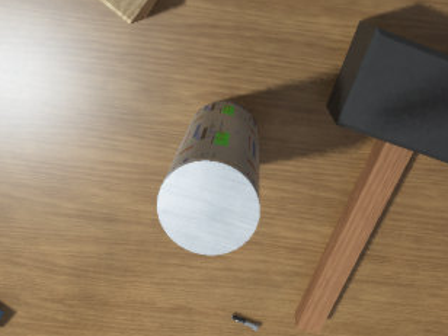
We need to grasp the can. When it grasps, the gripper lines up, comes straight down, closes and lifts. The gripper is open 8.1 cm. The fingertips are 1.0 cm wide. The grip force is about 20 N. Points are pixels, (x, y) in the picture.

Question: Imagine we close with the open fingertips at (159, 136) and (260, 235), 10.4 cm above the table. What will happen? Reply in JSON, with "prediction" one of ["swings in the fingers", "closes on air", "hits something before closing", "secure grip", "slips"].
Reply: {"prediction": "secure grip"}
